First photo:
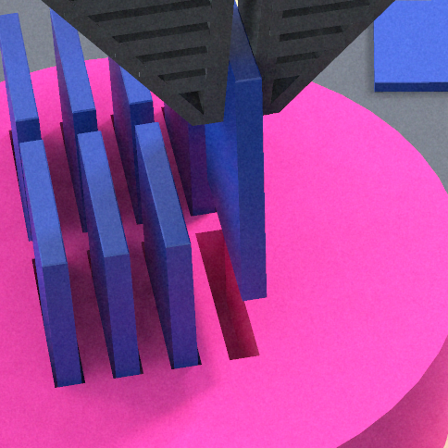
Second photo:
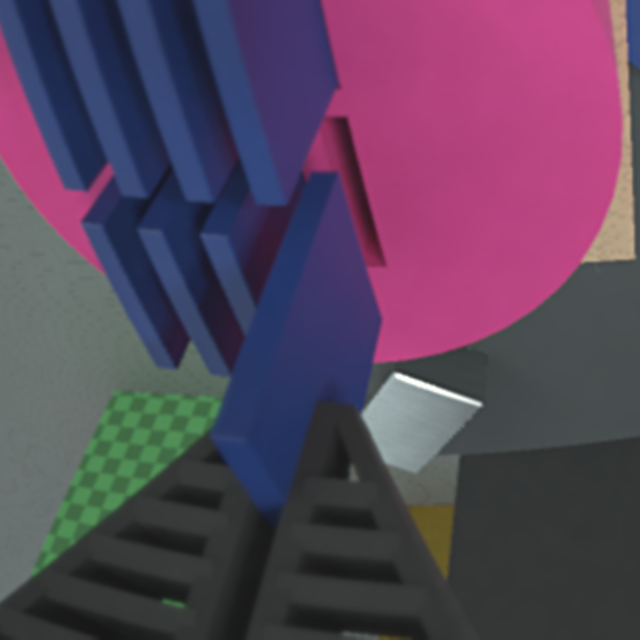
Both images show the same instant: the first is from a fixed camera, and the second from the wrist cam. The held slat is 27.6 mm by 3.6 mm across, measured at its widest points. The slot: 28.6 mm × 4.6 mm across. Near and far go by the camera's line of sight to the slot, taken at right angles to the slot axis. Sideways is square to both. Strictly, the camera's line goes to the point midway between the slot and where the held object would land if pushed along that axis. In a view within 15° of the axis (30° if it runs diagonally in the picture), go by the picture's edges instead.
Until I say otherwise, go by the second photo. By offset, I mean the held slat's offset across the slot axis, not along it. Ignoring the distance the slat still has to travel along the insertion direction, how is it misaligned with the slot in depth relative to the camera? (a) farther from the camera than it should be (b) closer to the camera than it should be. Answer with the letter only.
b
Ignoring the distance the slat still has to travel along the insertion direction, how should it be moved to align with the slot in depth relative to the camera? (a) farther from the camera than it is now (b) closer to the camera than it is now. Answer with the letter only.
a
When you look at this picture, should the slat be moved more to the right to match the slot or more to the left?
left
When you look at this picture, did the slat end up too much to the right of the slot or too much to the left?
right
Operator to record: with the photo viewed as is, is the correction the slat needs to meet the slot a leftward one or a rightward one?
Leftward
